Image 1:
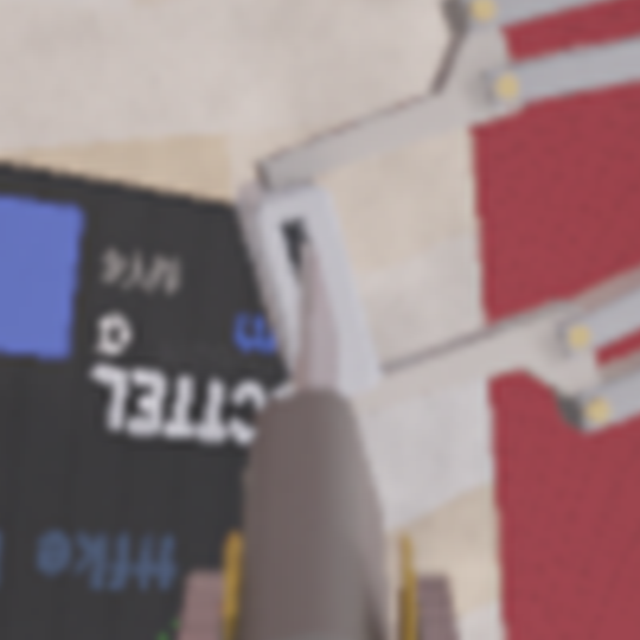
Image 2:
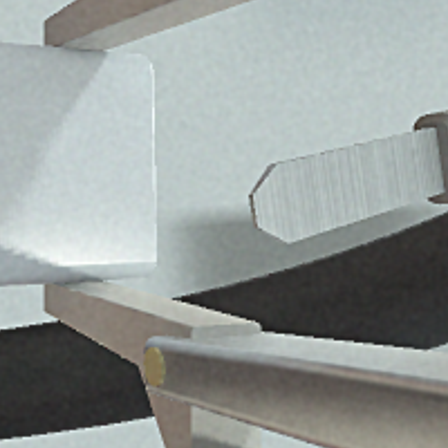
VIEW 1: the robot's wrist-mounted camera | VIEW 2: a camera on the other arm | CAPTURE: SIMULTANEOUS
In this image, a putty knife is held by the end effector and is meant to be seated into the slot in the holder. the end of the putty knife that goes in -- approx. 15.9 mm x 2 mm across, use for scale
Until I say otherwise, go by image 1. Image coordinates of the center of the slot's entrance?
(304, 269)

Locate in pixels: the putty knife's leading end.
(319, 273)

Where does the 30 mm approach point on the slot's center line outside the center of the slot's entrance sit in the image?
(324, 293)

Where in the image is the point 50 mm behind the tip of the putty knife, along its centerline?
(319, 401)

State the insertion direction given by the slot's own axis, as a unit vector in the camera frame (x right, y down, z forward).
[-0.11, -0.35, 0.93]

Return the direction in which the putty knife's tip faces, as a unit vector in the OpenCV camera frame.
[0.00, -0.54, 0.84]

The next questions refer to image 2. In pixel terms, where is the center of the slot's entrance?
(133, 196)

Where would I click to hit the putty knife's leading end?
(253, 211)

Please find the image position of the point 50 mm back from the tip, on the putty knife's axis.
(392, 172)

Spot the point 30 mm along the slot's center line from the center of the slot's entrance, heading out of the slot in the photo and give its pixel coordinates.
(262, 196)

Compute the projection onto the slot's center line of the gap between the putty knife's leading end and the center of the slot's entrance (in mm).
27 mm

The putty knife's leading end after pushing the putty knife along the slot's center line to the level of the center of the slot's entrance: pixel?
(134, 213)

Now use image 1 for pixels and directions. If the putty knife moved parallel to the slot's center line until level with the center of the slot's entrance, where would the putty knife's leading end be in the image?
(301, 253)

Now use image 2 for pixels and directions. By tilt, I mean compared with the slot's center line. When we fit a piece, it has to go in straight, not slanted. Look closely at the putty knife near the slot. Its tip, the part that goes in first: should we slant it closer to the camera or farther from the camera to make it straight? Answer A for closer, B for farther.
B

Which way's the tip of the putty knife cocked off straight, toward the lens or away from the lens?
Toward

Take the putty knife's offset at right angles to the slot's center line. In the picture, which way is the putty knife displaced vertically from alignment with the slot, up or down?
Down

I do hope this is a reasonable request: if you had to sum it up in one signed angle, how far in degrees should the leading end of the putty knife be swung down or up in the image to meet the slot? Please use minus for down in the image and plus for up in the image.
+9°

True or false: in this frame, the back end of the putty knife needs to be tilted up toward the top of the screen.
False

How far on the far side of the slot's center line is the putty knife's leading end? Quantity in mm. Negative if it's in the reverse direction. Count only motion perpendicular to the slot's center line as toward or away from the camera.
0

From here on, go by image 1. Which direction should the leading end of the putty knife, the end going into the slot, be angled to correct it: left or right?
left

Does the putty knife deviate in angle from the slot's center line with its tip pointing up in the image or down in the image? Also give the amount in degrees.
up, 12°

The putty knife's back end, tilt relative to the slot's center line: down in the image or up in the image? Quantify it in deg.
down, 12°
